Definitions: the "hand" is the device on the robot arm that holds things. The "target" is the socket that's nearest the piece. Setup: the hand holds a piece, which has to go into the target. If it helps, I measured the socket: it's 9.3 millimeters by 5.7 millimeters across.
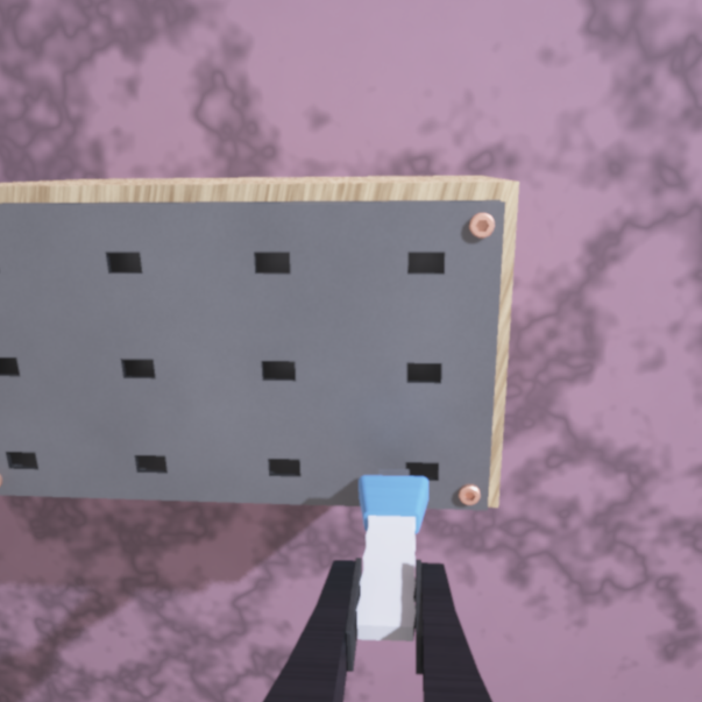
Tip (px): (394, 476)
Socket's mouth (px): (422, 471)
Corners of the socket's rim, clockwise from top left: (405, 462), (439, 462), (438, 480), (405, 479)
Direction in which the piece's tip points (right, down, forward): [0.07, -0.29, 0.95]
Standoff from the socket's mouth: 5.0 mm

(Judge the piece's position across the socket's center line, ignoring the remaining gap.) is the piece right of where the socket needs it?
no

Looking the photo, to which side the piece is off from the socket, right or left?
Left

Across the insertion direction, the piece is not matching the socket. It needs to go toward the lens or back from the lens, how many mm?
Back from the lens, 1.2 mm.

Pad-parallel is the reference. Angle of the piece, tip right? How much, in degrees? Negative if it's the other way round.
-0.2

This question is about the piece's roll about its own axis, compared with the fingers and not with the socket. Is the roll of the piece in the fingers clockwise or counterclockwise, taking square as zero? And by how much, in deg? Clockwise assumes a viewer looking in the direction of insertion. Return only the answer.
0.0°

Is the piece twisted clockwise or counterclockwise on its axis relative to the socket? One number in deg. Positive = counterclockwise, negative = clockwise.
+0.5
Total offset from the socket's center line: 7.8 mm
